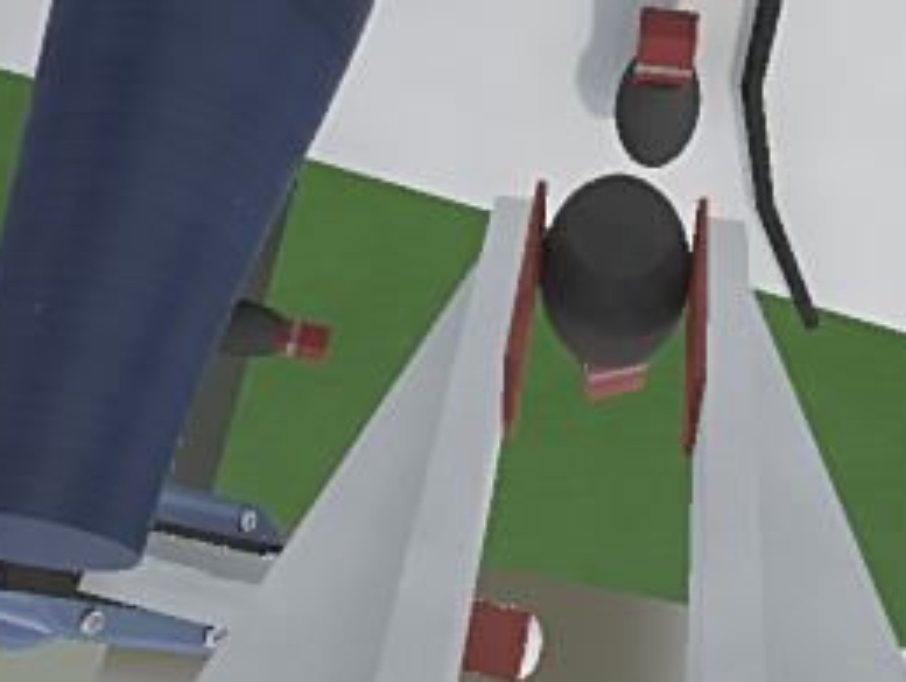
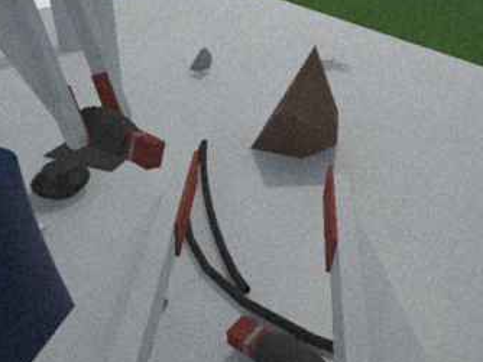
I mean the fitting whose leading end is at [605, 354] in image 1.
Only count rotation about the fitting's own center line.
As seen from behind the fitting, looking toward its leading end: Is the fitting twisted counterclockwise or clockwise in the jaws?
Counterclockwise
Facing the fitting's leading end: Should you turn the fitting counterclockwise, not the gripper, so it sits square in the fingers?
Yes
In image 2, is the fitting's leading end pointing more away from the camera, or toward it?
Toward
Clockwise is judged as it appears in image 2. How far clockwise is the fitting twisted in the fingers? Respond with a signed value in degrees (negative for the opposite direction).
19
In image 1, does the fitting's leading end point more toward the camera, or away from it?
Away
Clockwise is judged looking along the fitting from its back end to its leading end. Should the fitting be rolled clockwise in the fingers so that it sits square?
Yes
